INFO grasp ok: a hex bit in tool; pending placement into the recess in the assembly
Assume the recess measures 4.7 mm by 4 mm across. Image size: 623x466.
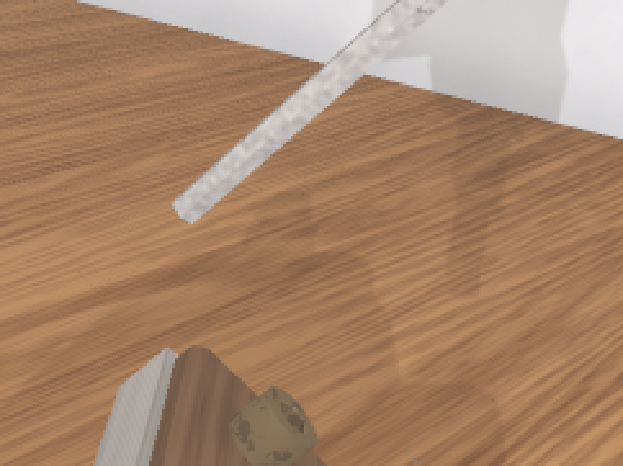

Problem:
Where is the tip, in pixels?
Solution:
(182, 212)

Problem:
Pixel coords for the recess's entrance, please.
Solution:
(293, 416)

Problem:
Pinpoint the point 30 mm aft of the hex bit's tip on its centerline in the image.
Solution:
(361, 54)

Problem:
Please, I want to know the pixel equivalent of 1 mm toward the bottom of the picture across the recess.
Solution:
8.8

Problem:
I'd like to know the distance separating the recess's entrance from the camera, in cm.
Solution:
13.7 cm

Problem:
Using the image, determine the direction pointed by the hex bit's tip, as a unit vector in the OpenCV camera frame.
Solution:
[-0.68, 0.56, 0.46]

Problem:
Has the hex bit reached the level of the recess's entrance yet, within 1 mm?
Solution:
yes

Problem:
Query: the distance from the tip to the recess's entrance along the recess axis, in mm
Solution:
0.4 mm

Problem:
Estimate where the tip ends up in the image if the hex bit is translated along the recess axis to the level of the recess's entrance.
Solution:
(180, 213)

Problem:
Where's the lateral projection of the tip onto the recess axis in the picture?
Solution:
(295, 415)

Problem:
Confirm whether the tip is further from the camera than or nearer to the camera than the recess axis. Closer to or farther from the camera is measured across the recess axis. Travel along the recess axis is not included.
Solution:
further

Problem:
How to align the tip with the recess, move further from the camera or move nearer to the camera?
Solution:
nearer

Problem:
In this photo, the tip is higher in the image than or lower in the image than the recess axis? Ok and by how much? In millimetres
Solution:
higher, 27.3 mm

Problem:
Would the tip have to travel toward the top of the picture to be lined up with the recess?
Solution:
no

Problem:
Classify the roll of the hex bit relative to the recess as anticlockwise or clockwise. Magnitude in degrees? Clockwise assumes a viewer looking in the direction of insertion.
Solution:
Hard to tell from this view: somewhere between 12.0° clockwise and 25.0° anticlockwise. A closer look or another angle would help.

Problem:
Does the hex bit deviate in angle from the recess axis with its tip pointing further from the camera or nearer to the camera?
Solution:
further

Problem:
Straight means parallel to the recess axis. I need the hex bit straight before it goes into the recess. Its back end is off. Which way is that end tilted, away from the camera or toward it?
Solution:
Toward the camera.
